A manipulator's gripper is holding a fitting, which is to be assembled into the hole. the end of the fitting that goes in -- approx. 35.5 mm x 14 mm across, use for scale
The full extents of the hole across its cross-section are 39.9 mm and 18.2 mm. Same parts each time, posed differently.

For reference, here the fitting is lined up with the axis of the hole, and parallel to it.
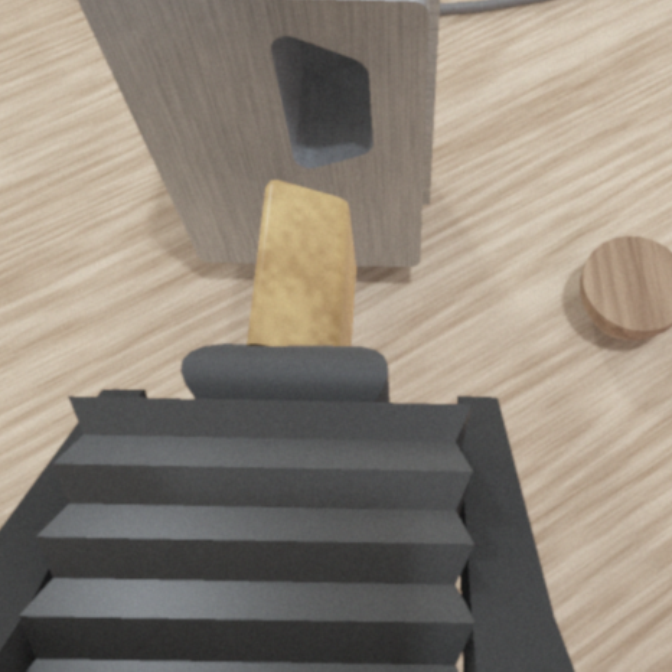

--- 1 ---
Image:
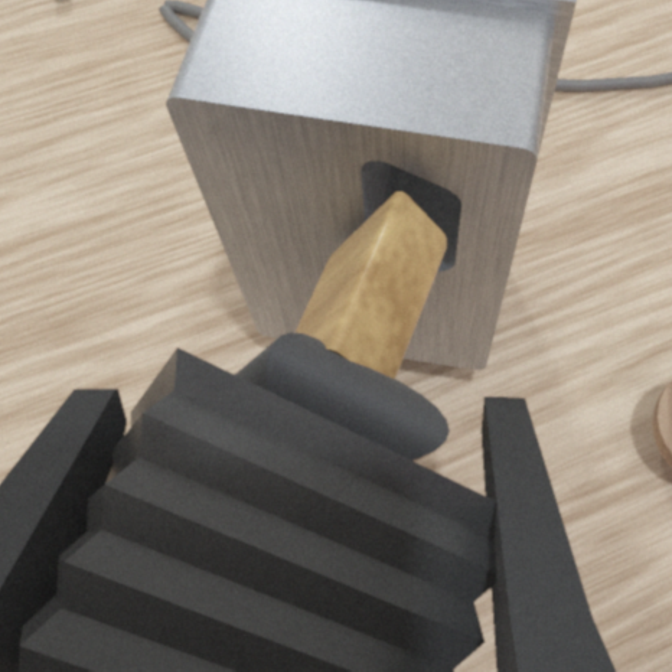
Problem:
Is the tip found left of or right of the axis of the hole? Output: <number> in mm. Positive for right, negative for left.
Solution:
-3.1

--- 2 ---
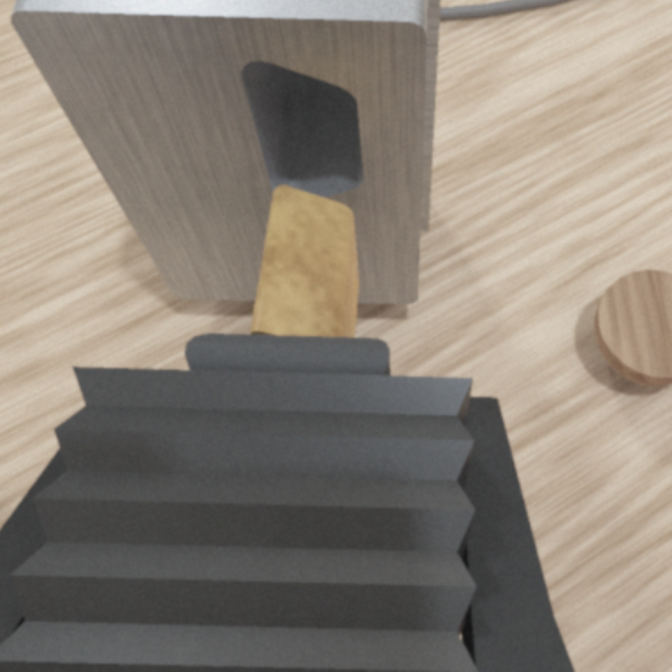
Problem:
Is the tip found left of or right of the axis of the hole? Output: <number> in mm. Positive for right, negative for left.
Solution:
3.7

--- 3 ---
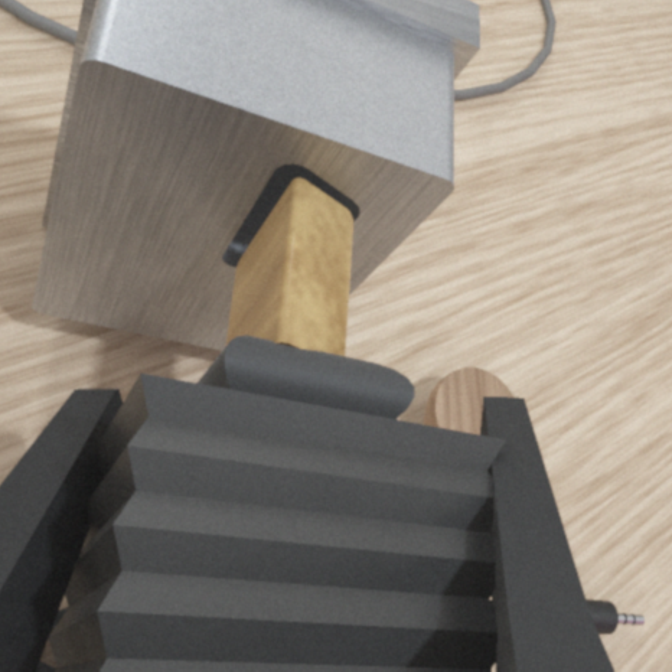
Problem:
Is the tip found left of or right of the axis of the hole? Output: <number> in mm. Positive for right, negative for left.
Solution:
1.0

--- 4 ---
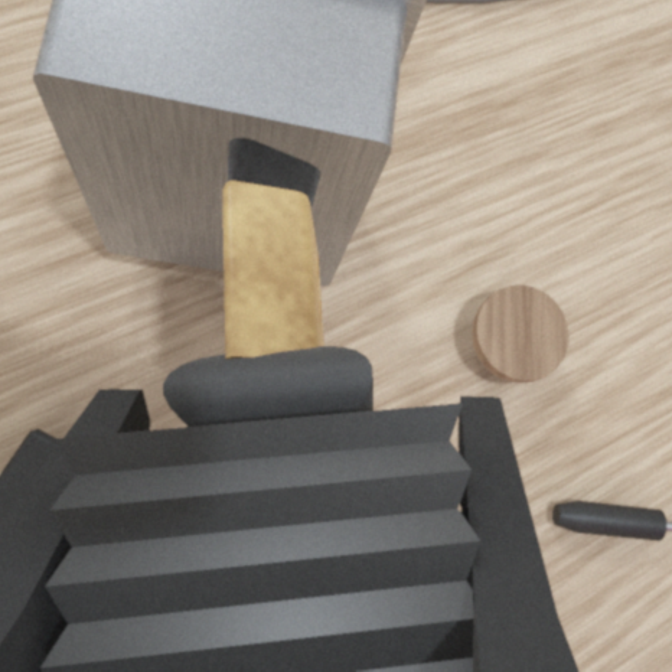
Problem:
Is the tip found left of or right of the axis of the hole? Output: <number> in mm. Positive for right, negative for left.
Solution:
2.0

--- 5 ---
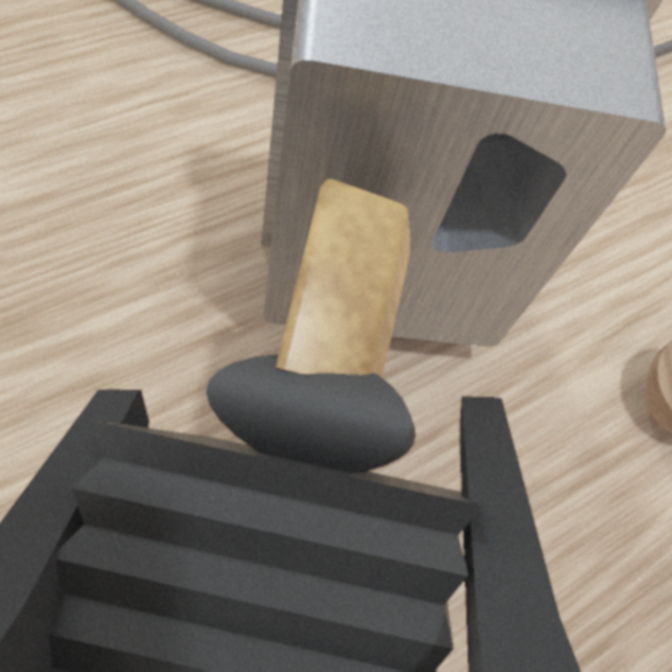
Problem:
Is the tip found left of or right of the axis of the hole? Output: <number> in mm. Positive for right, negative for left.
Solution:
-23.2

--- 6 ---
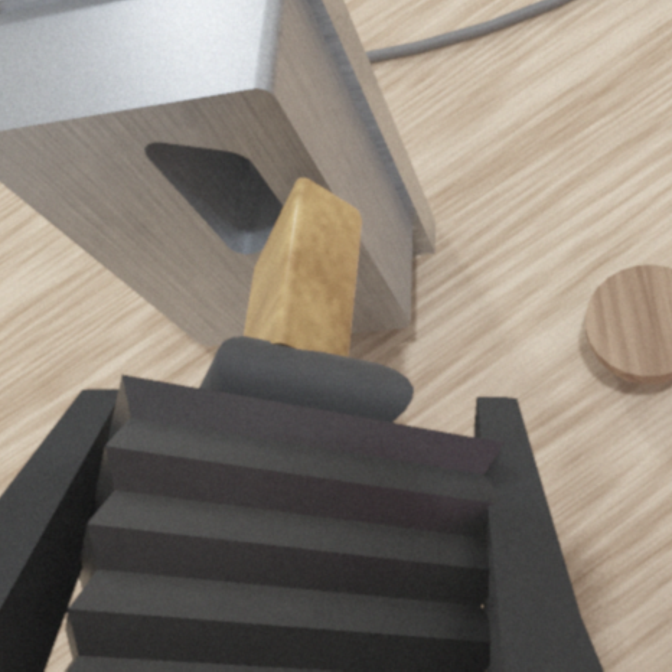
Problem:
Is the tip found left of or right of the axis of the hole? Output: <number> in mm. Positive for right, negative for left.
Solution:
15.2

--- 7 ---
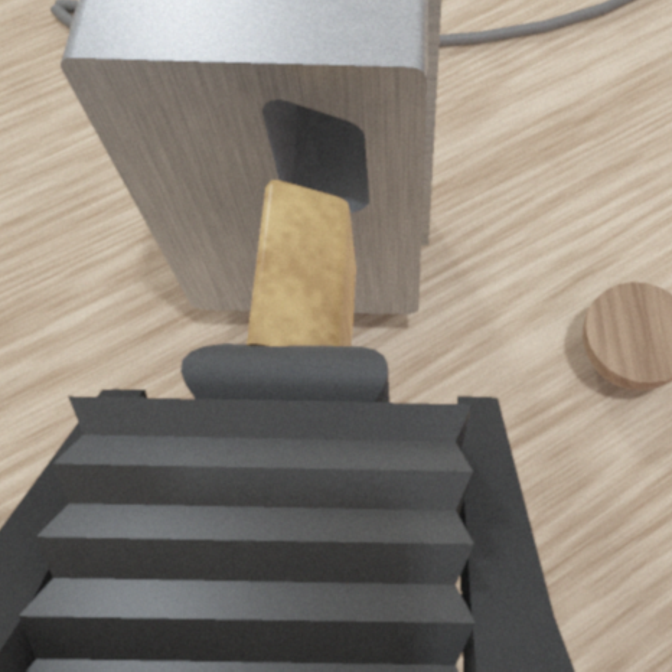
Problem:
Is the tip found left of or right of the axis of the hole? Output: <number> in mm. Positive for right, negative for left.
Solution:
0.1
